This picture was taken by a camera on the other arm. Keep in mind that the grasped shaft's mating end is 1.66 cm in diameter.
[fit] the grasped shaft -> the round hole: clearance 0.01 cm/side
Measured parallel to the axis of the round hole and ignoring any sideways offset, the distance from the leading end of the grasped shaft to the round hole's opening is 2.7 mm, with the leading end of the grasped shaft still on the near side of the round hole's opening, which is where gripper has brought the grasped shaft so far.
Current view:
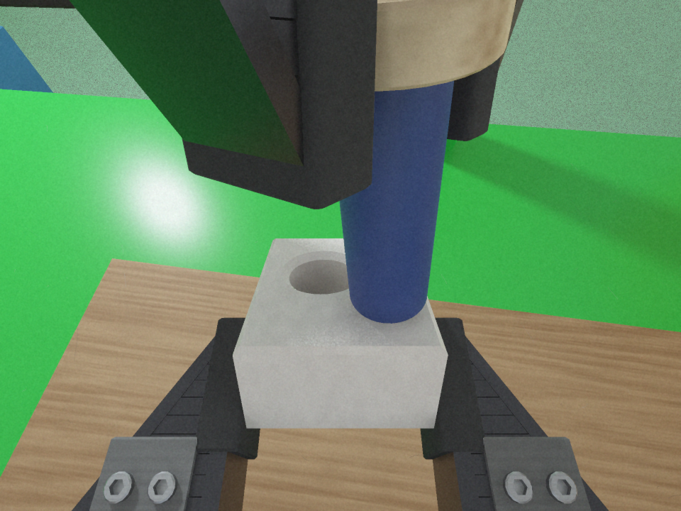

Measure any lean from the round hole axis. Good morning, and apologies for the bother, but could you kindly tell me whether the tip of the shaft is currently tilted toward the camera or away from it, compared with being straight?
Away
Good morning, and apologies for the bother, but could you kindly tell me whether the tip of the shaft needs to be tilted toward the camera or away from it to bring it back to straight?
Toward
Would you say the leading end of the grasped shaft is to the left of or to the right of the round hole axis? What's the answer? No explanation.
right
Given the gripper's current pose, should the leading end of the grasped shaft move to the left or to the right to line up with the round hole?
left
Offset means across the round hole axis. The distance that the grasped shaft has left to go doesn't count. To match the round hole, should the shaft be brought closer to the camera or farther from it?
Farther
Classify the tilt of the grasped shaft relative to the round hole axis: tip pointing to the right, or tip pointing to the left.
right
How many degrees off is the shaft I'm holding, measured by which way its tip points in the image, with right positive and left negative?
4°
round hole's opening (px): (322, 270)
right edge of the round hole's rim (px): (356, 271)
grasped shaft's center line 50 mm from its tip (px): (389, 25)
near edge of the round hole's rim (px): (319, 289)
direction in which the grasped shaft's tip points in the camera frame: [0.09, 0.71, 0.70]
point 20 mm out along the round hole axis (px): (320, 193)
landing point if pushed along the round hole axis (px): (387, 301)
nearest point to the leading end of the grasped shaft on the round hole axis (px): (322, 261)
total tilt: 16°
